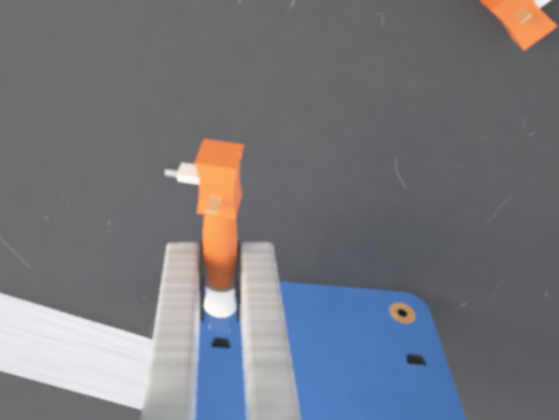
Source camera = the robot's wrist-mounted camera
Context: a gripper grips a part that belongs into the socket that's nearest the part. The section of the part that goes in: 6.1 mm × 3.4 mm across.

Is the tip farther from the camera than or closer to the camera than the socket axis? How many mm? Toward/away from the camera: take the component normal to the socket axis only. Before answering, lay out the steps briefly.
Tip at (220, 327), socket at (220, 342)
Gap along the axis ≈ 22.3 mm
Pushed straight in, it lands at (215, 368)
Its miss has a component of 26.2 px closer to the camera
Scale that way ≈ 2.58 px/mm
Offset = 26.2 / 2.58 = 10.2 mm
Answer: Closer, 10.2 mm
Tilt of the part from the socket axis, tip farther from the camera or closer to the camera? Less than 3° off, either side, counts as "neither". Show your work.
If it were straight, the part would be seen about 37° from end-on
It's seen about 30° from end-on
Its tail end leans 37 - 30 = 7° closer to the camera, so its tip points farther from the camera
Answer: Farther
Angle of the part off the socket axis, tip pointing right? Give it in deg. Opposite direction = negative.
3
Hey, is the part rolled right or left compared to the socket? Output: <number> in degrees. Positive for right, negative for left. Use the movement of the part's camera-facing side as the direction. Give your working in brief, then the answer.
Across its tip, its midline runs from (210, 325) to (230, 329)
Matched to the socket, that would run from (210, 326) to (230, 327)
So it's rolled about 10° left
Answer: -10
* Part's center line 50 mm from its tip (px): (219, 219)
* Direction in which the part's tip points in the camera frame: [0.01, 0.72, 0.69]
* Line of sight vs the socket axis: 35°
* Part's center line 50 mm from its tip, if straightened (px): (234, 203)
